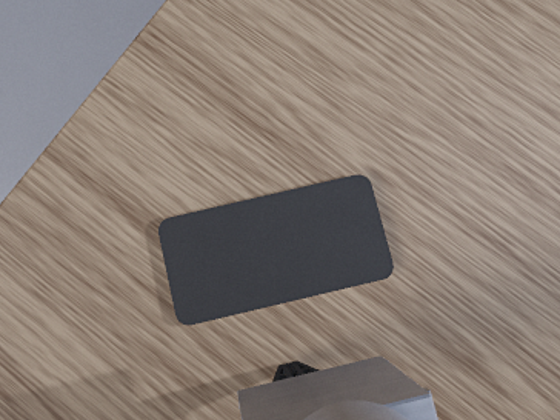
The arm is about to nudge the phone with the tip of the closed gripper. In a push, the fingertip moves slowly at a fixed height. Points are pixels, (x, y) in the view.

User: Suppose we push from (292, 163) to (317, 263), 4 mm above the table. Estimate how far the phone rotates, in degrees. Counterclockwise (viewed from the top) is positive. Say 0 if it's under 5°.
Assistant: -31
